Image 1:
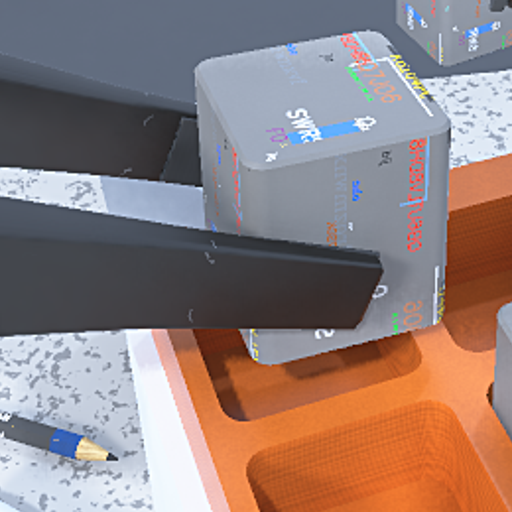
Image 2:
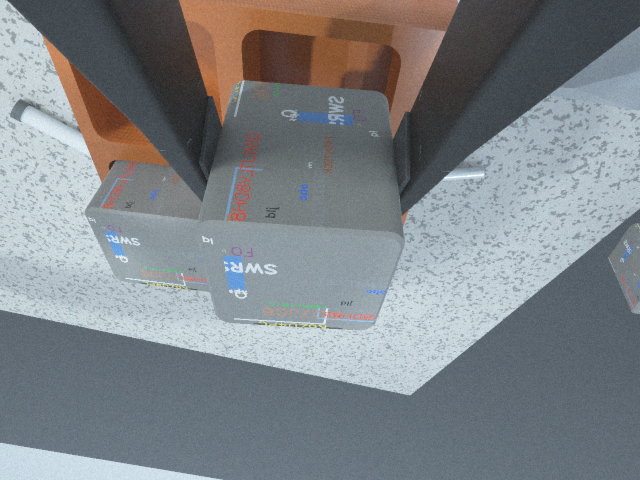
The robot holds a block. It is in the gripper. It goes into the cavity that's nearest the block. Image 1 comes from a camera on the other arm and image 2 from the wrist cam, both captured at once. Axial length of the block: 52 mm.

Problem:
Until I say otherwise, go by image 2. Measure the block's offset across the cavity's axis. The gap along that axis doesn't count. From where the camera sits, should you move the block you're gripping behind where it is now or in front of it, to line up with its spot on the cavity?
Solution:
In front
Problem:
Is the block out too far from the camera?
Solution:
Yes
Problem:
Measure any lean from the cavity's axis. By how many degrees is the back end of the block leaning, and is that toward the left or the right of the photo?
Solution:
4°, toward the right.
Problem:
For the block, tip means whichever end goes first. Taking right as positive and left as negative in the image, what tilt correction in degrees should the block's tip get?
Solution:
4°
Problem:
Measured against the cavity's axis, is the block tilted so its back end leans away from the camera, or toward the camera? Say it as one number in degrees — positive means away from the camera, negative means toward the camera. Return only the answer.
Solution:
2
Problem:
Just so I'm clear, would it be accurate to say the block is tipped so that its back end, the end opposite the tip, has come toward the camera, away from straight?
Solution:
No
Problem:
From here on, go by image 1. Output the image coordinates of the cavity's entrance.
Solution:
(298, 324)
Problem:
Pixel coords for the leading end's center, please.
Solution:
(322, 285)
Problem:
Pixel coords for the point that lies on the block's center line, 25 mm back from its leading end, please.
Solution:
(320, 197)
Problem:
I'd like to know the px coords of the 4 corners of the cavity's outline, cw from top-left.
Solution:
(174, 284), (357, 235), (430, 368), (228, 428)
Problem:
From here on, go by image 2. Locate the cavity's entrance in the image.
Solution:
(316, 109)
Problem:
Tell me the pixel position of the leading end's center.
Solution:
(307, 146)
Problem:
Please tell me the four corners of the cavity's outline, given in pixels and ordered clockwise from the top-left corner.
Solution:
(240, 27), (405, 47), (376, 174), (248, 158)
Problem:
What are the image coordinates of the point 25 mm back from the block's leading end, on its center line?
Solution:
(303, 204)
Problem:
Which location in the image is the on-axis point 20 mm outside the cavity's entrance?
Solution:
(310, 147)
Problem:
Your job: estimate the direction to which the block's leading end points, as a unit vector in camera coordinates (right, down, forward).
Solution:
[0.03, -0.79, 0.62]
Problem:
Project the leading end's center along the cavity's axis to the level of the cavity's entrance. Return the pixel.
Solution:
(311, 124)
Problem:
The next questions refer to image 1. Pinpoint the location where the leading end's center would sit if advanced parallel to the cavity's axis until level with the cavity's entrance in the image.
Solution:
(323, 322)
